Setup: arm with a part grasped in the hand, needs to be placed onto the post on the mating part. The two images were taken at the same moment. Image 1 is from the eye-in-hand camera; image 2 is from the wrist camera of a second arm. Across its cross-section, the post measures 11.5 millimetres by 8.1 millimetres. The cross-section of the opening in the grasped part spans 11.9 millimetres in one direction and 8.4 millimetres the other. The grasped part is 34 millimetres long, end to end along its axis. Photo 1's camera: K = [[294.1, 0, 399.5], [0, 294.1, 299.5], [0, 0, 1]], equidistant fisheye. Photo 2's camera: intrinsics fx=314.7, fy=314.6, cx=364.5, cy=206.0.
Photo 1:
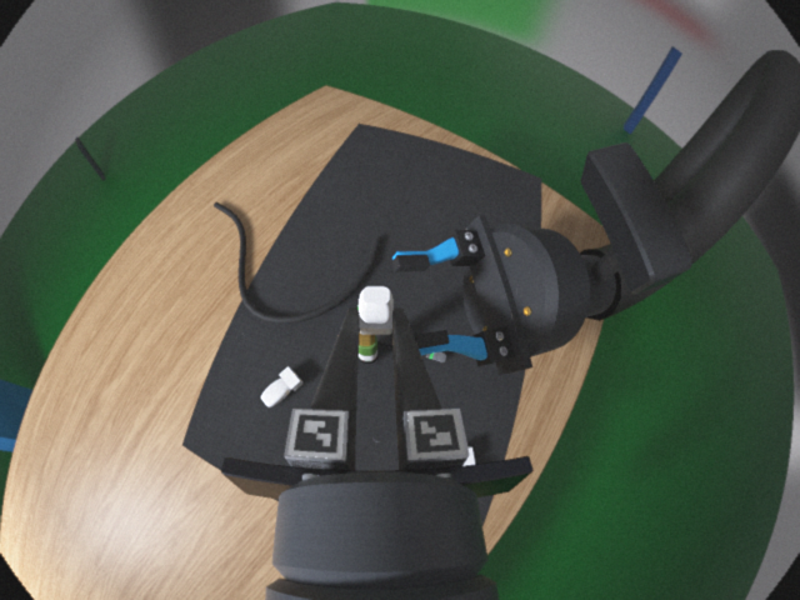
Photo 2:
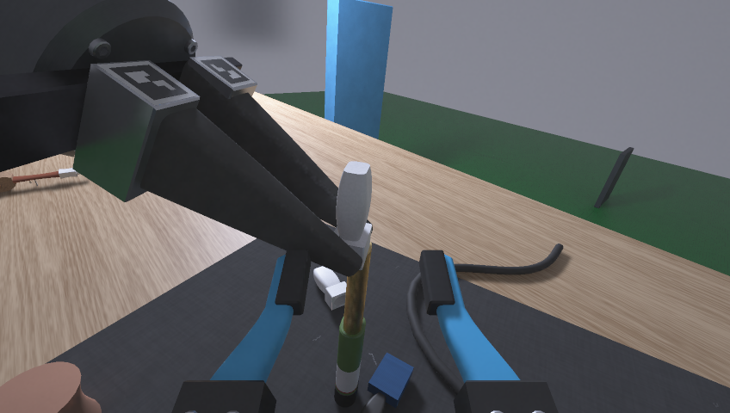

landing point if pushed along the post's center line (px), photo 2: (349, 255)
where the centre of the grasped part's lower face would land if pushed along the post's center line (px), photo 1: (376, 323)
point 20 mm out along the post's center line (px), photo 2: (365, 200)
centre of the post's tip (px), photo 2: (360, 246)
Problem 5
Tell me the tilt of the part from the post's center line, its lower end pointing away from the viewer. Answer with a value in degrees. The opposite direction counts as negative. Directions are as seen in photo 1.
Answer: 0.0
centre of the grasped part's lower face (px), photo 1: (376, 322)
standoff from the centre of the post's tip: 0.1 mm
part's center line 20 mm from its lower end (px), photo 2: (353, 206)
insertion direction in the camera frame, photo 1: [-0.08, 0.39, 0.92]
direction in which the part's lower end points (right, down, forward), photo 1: [-0.08, 0.39, 0.92]
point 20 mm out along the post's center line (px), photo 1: (362, 302)
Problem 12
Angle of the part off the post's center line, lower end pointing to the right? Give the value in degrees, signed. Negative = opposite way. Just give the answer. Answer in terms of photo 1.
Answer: 0.0
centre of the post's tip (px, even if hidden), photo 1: (363, 317)
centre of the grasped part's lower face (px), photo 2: (350, 254)
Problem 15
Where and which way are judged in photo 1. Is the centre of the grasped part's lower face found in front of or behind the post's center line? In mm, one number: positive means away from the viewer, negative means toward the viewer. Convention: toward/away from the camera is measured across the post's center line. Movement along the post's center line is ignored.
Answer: -3.2
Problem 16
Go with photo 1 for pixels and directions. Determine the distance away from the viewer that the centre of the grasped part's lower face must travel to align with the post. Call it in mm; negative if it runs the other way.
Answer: 3.2
